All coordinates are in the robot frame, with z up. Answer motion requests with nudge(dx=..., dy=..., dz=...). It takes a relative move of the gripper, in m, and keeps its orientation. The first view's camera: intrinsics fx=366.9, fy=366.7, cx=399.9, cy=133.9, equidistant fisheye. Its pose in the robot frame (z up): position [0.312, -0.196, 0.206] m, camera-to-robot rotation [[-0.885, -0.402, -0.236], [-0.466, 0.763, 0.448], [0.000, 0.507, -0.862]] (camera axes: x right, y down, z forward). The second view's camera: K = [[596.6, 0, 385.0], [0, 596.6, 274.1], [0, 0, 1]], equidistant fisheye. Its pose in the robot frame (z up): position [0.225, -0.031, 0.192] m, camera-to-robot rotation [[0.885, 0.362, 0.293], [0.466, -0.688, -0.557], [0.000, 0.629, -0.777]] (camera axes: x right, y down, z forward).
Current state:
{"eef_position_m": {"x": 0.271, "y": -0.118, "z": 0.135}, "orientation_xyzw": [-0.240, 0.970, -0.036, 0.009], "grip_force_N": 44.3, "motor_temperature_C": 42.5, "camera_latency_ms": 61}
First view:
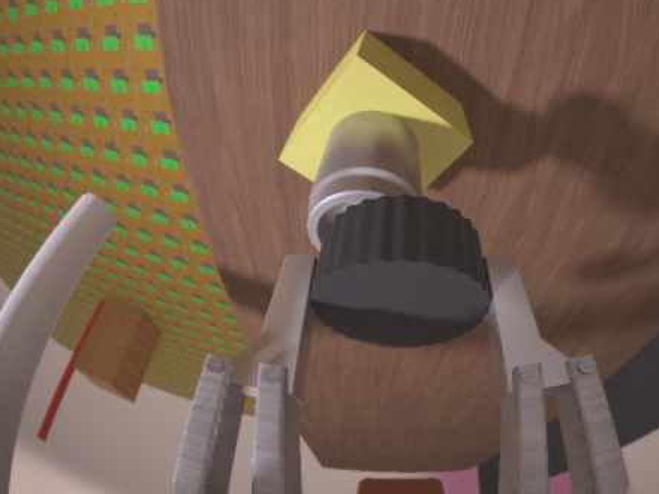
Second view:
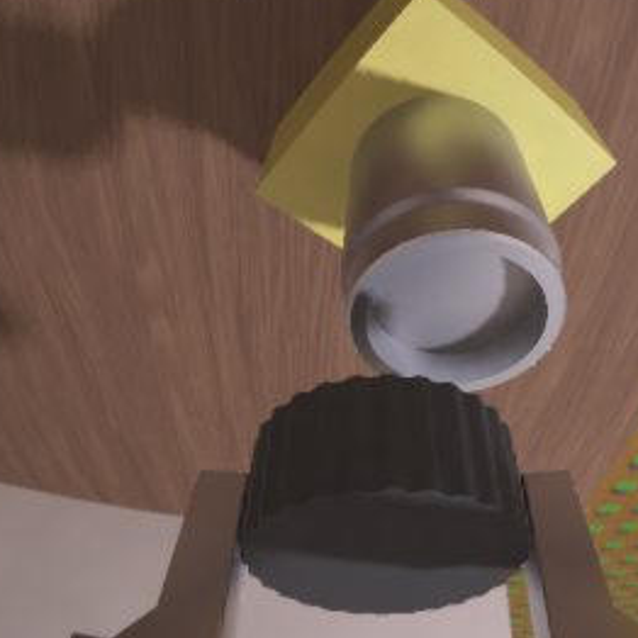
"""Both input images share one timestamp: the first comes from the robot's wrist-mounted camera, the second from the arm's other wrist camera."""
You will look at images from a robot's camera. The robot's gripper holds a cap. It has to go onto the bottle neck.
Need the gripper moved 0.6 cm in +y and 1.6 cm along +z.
nudge(dx=0.000, dy=0.006, dz=0.016)
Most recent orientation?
[-0.240, 0.970, -0.036, 0.009]
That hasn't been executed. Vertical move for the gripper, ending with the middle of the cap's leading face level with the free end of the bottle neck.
nudge(dx=0.000, dy=0.000, dz=-0.022)
